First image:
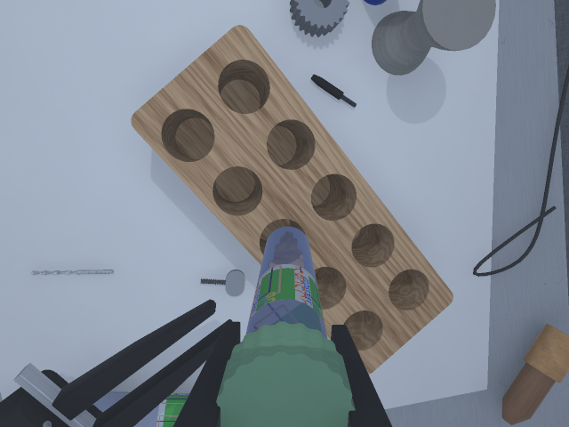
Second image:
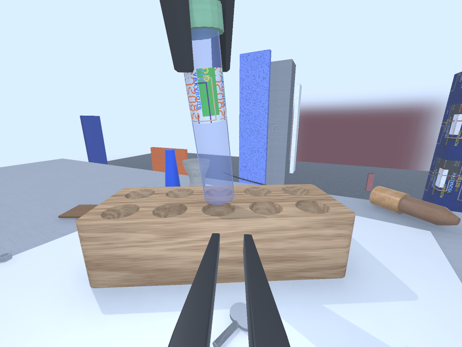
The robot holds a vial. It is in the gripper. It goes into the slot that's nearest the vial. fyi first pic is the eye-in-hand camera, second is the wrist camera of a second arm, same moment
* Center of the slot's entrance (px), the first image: (283, 242)
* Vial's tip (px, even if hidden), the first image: (287, 247)
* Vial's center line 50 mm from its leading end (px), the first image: (287, 277)
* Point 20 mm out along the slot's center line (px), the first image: (288, 250)
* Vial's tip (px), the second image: (219, 197)
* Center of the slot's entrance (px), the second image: (218, 208)
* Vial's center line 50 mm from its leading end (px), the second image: (212, 143)
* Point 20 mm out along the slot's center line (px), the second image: (218, 188)
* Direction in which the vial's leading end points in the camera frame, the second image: [0.09, 0.91, 0.40]
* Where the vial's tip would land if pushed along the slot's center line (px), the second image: (219, 208)
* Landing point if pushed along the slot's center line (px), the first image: (284, 242)

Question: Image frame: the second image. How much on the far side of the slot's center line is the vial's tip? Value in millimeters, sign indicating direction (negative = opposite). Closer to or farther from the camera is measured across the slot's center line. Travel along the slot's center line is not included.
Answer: 0

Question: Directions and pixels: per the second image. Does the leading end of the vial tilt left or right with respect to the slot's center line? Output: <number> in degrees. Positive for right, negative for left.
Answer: 5

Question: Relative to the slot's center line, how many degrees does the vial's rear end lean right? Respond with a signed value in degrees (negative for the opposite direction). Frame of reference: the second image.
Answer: -5

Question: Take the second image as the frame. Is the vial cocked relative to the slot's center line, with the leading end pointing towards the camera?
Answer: No

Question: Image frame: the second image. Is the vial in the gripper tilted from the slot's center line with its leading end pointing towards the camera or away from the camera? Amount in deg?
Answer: Away, 8 degrees
